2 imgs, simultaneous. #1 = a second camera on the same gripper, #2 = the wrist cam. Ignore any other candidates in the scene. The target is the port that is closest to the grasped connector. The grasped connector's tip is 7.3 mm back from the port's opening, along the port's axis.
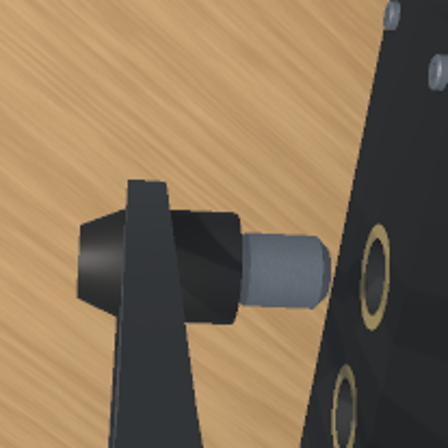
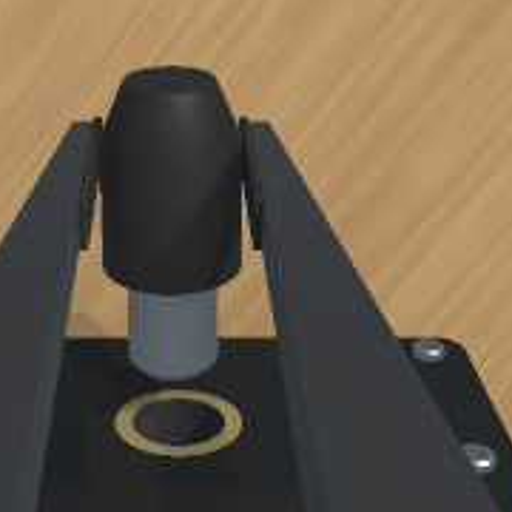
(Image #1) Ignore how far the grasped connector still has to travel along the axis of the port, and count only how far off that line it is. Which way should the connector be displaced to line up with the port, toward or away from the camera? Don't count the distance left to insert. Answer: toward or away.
toward
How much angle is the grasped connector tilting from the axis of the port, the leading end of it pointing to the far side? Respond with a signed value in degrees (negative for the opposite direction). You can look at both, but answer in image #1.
2
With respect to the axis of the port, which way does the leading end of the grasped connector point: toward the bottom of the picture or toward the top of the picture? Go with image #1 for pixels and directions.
Up
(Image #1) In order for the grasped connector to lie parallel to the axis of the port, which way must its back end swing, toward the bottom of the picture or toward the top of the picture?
Up
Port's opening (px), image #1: [374, 277]
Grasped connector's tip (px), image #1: [324, 272]
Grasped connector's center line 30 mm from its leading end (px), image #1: [127, 263]
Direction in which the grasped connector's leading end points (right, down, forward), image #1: [1.00, 0.05, 0.05]
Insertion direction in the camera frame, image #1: [1.00, 0.09, 0.01]
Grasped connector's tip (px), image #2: [173, 364]
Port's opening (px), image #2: [178, 421]
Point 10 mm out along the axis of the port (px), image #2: [178, 348]
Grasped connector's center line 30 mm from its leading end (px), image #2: [170, 139]
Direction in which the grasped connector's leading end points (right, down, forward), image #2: [0.01, 0.95, 0.30]
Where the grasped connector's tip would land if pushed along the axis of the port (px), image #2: [173, 417]
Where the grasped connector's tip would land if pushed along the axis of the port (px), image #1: [372, 277]
